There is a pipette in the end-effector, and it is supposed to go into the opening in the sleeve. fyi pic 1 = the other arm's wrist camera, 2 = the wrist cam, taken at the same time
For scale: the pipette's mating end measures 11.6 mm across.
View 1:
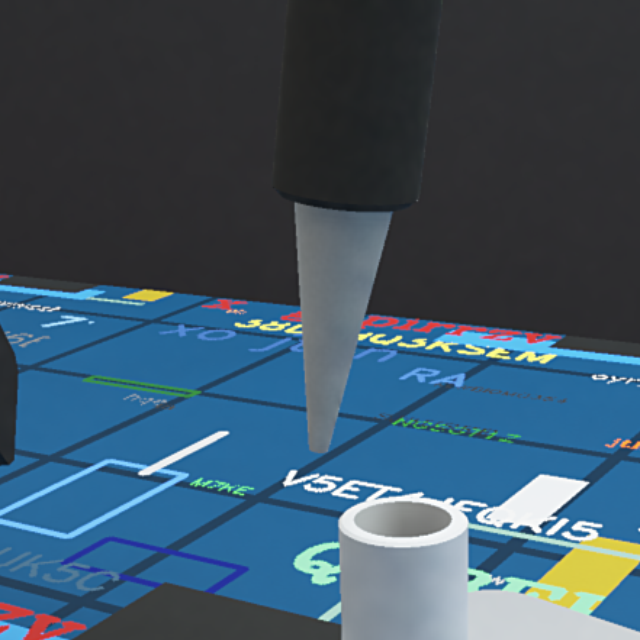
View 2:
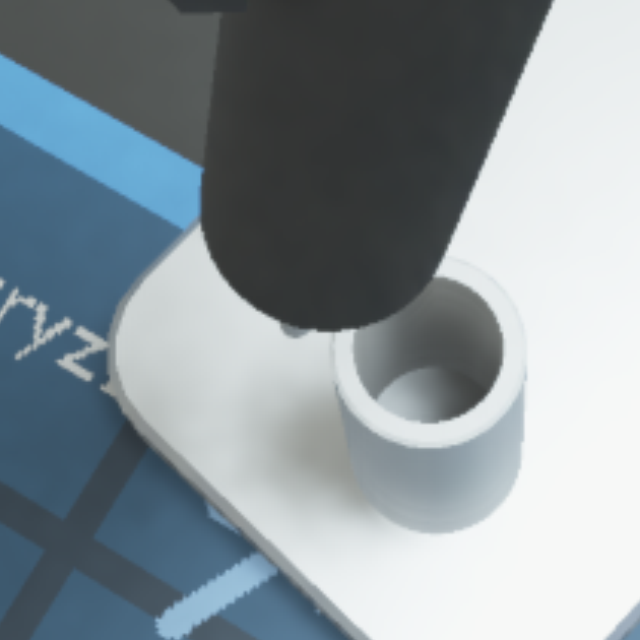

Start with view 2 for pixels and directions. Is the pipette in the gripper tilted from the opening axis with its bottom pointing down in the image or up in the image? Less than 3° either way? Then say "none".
none
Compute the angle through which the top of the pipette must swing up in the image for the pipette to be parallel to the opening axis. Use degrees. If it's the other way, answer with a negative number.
+0.7
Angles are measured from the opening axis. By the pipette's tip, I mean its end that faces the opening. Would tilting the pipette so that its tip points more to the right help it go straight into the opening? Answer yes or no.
yes
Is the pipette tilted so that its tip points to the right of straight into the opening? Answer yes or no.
no
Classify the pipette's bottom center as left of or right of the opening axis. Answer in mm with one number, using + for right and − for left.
-10.0
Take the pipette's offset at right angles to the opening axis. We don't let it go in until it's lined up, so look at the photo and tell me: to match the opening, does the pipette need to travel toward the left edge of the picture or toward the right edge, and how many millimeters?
Toward the right edge, 10.0 mm
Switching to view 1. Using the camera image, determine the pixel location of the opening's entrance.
[402, 518]
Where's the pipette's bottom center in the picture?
[318, 449]
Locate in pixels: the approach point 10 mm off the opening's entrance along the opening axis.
[401, 441]
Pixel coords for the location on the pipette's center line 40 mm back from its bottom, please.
[352, 116]
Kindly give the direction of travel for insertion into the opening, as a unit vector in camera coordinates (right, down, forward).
[0.04, 0.96, 0.29]
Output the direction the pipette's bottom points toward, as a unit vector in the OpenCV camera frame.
[-0.08, 0.95, 0.30]
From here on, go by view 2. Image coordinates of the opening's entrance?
[428, 348]
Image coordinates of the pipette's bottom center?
[295, 323]
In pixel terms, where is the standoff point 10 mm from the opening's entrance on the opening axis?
[425, 315]
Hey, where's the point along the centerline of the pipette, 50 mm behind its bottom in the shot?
[349, 120]
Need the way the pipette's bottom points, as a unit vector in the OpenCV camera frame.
[-0.05, 0.39, 0.92]
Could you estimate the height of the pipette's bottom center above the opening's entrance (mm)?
9.4 mm
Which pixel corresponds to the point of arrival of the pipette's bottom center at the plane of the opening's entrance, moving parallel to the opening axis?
[302, 353]
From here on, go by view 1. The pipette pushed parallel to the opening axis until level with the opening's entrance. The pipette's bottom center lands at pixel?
[321, 522]
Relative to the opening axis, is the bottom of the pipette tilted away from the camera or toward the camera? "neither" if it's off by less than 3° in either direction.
neither
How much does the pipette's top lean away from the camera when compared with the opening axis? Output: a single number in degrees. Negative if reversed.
-0.5
